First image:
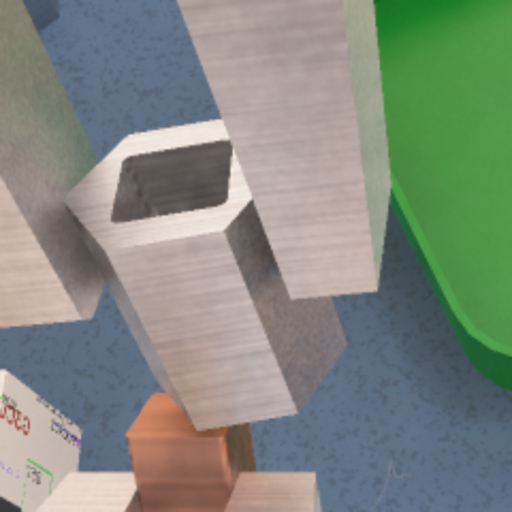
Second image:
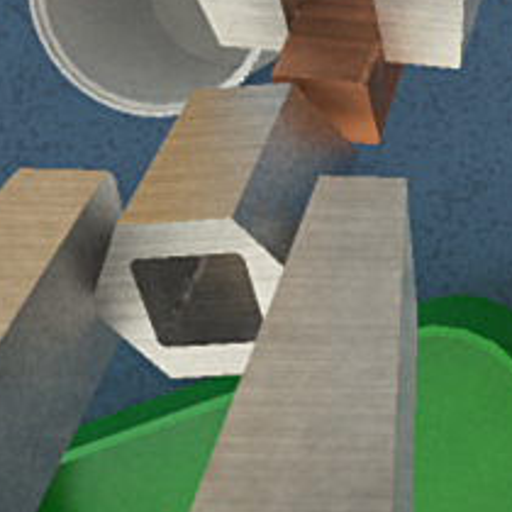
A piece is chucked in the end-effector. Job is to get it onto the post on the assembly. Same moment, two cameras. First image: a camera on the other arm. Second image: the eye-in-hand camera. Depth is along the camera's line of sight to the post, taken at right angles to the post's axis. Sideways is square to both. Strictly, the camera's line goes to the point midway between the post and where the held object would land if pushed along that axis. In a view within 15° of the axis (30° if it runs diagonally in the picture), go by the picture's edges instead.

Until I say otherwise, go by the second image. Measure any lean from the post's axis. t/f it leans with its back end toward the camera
true
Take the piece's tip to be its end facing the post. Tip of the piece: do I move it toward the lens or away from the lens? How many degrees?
Toward the lens, 20°
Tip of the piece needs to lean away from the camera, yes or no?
No
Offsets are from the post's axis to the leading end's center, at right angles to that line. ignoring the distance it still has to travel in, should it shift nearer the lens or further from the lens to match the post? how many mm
nearer the lens, 5.9 mm
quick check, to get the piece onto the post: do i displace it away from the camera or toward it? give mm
toward the camera, 5.9 mm
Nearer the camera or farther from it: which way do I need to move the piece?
Nearer the camera.
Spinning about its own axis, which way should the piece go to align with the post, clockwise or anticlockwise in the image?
It should go clockwise.
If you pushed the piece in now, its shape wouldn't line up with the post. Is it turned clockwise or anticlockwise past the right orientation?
It's turned anticlockwise past it.
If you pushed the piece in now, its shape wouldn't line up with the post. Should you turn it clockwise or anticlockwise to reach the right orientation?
Turn it clockwise.
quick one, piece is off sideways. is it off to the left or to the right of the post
to the left
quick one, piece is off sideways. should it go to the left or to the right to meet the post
to the right
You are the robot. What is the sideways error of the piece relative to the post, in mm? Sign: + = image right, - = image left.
-4.0 mm
